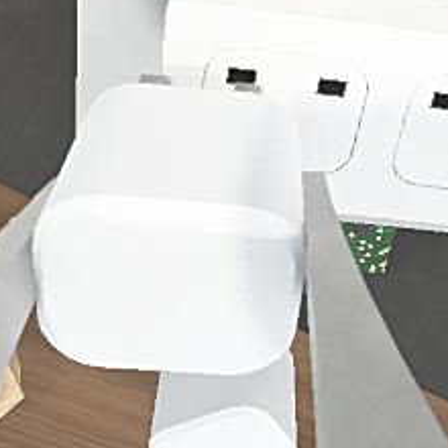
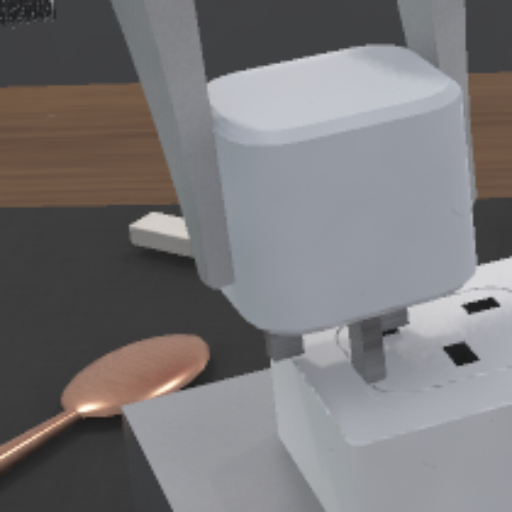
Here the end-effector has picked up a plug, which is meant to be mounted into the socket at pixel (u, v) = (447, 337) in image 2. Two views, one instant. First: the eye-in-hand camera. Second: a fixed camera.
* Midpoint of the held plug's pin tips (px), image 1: (199, 119)
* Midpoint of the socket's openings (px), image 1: (281, 114)
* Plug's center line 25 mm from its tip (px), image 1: (188, 182)
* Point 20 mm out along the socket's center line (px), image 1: (282, 165)
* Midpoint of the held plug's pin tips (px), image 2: (356, 359)
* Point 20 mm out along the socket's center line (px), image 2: (440, 248)
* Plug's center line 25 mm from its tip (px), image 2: (343, 243)
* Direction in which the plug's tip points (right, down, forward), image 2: [0.04, 0.94, 0.33]
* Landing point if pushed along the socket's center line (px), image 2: (356, 368)
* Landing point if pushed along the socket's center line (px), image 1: (200, 114)
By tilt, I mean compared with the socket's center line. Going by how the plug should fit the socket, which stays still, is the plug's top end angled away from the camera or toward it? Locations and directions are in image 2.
The top end is angled 2 degrees away from the camera.
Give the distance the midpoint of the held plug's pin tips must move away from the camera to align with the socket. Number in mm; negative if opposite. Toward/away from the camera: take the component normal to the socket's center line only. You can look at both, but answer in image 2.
8
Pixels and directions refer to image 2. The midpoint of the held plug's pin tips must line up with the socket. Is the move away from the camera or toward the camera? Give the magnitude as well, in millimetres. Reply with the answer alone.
Away, 8 mm
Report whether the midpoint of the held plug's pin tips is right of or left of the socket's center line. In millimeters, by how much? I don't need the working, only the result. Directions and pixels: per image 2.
Left, 18 mm
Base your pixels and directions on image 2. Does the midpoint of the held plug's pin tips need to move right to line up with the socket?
Yes
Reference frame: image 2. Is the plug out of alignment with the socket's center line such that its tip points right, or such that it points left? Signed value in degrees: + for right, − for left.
1
